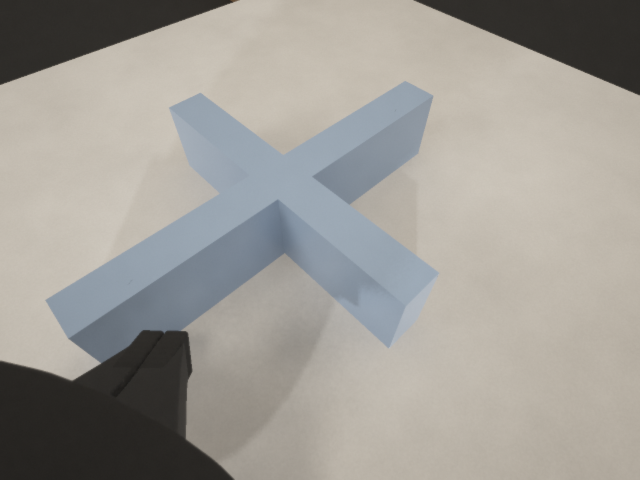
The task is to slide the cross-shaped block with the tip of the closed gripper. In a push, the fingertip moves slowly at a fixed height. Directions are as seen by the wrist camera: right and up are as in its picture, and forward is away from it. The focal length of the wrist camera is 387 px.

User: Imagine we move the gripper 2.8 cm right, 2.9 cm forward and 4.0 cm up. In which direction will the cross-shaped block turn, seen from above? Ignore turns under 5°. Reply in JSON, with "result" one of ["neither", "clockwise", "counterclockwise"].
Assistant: {"result": "neither"}

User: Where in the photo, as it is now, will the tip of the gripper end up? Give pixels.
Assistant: (283, 209)
